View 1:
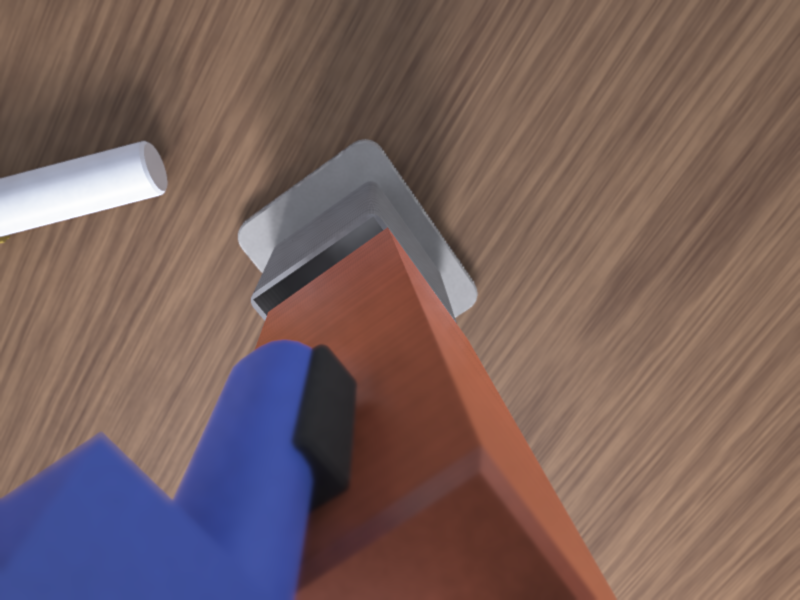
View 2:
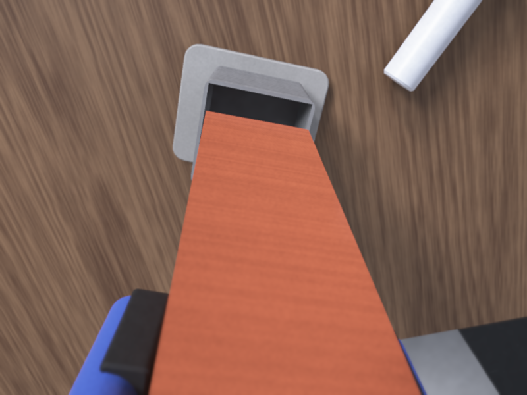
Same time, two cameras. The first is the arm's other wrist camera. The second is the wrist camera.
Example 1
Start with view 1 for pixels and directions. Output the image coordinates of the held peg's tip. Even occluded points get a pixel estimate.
[370, 325]
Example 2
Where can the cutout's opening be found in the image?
[356, 315]
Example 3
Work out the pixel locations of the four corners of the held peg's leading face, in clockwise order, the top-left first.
[275, 311], [386, 233], [461, 338], [355, 410]
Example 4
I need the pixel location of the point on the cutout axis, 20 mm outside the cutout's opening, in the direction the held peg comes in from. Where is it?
[354, 347]
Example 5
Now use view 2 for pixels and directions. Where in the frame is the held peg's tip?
[248, 165]
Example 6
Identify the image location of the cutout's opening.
[250, 143]
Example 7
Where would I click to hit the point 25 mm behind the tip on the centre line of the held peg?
[250, 199]
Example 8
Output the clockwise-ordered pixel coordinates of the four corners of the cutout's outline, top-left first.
[208, 82], [312, 104], [288, 198], [193, 180]
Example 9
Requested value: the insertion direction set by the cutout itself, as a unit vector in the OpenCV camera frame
[-0.02, -0.40, 0.92]
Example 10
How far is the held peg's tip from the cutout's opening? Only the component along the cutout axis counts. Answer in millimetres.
12.6 mm
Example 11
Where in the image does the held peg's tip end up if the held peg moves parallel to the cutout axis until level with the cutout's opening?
[248, 154]
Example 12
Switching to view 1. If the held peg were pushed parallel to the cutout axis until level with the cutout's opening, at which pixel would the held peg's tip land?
[370, 306]
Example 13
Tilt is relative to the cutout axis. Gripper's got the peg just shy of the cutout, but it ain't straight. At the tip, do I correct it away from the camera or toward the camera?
Toward
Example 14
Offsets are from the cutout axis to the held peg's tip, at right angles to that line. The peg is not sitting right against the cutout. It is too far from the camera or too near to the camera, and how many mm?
Too near to the camera, by 2.6 mm.
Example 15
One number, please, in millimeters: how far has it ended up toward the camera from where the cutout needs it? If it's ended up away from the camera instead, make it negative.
+2.6 mm
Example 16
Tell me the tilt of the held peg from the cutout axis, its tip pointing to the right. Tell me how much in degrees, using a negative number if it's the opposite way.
-2
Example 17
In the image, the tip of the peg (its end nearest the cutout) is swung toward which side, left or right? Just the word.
left
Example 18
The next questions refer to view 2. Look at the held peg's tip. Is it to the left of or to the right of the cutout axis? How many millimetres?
0.8 mm left
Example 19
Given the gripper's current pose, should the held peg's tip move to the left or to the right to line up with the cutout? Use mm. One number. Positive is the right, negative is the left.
0.8
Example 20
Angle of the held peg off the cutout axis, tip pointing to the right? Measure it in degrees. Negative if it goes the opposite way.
-2
